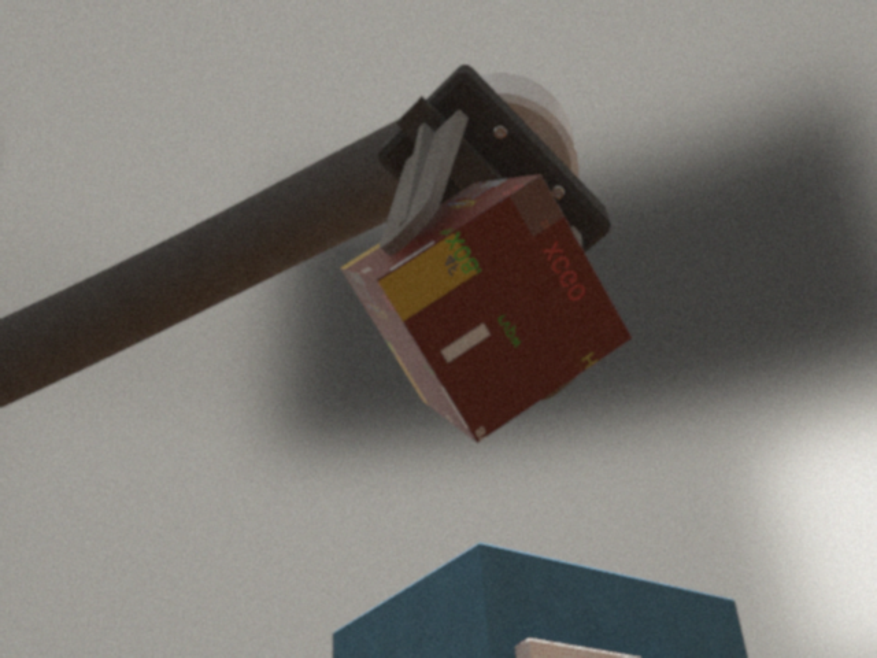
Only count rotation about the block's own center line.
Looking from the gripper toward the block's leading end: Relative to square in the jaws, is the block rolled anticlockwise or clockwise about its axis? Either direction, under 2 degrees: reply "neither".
Anticlockwise
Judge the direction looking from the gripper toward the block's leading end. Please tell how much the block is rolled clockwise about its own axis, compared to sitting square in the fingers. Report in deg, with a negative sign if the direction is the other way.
-15
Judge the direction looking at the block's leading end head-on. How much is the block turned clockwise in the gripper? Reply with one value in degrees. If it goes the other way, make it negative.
+15
